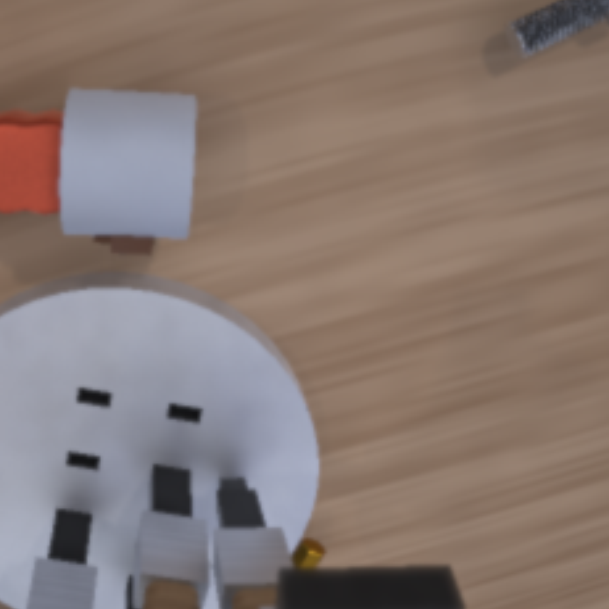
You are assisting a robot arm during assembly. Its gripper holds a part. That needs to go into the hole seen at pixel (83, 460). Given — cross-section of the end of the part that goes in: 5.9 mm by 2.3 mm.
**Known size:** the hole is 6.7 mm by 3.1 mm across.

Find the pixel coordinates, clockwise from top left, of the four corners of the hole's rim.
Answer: [69, 452], [99, 457], [96, 469], [67, 464]

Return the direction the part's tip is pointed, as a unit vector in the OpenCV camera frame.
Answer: [-0.04, -0.37, 0.93]

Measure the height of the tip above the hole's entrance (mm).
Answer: 1

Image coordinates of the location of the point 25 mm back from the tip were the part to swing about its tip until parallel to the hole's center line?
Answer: [239, 547]

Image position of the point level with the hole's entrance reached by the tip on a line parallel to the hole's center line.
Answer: [231, 480]

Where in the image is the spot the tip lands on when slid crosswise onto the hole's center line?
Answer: [82, 462]

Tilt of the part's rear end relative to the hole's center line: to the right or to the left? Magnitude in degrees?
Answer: 1° right

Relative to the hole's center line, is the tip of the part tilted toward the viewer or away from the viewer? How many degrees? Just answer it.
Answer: 8° away

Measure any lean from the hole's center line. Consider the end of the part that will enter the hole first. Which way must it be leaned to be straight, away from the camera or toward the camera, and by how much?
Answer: Toward the camera, 8°

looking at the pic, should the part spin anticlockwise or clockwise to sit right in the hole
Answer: clockwise

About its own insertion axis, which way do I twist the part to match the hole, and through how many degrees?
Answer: Clockwise, through 11 degrees.

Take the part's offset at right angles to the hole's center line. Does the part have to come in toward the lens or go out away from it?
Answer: in

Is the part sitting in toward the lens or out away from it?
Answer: out
